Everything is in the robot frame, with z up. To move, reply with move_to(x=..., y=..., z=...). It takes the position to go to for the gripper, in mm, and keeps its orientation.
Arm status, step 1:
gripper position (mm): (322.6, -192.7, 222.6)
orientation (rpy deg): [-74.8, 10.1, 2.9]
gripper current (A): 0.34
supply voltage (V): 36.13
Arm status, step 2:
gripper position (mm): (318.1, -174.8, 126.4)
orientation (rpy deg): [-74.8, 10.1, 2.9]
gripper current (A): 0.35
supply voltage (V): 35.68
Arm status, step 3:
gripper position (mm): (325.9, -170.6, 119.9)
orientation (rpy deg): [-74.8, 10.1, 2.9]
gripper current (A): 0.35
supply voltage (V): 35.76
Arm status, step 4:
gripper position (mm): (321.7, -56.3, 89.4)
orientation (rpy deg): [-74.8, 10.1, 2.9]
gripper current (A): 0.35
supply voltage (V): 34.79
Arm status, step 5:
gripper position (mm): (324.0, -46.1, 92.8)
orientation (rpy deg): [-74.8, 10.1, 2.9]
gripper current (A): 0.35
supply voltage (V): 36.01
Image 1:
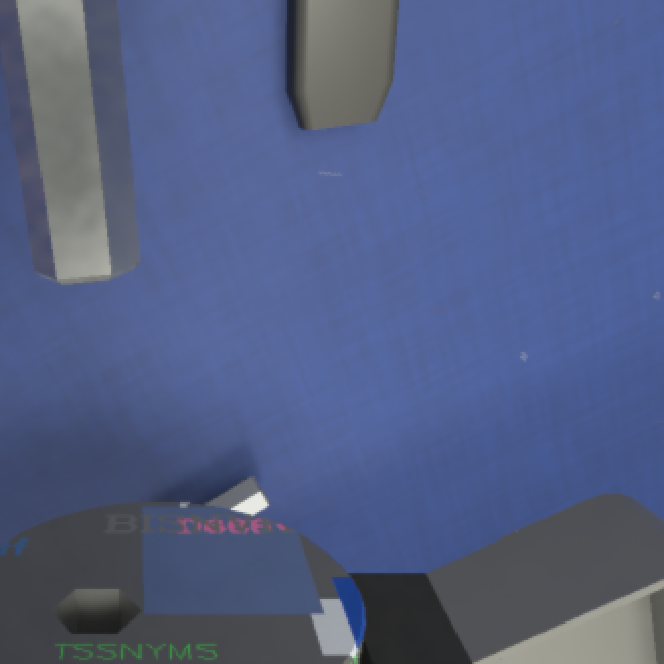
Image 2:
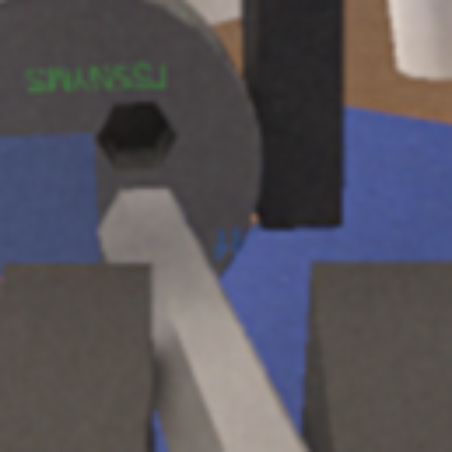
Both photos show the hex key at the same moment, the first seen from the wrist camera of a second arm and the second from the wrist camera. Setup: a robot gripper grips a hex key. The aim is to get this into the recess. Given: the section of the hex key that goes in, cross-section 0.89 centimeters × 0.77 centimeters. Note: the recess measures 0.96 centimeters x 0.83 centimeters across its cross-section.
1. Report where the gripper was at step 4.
(321.7, -56.3, 89.4)
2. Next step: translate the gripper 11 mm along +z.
move_to(x=324.0, y=-46.1, z=103.8)
